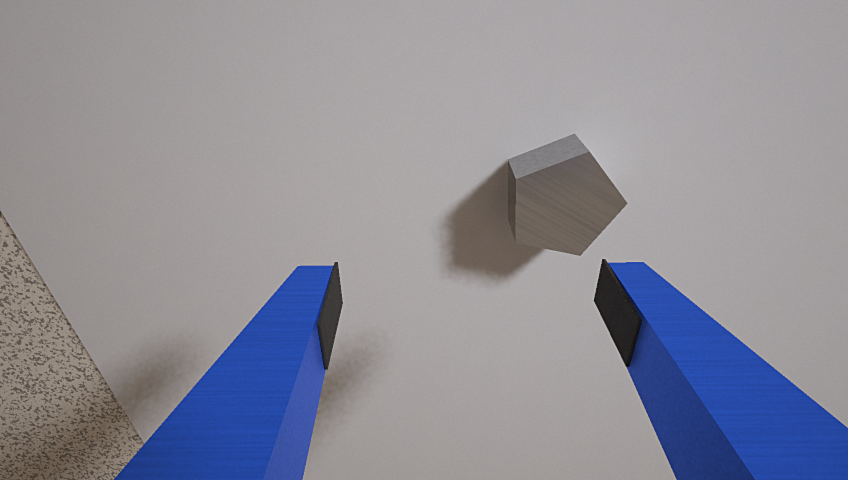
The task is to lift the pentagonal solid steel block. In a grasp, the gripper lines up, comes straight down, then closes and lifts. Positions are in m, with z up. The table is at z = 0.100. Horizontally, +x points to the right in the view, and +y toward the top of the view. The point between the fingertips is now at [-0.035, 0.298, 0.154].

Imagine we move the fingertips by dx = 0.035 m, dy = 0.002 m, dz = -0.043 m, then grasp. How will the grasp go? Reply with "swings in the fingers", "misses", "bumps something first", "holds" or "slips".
holds

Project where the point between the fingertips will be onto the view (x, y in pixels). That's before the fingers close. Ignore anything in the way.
[568, 196]
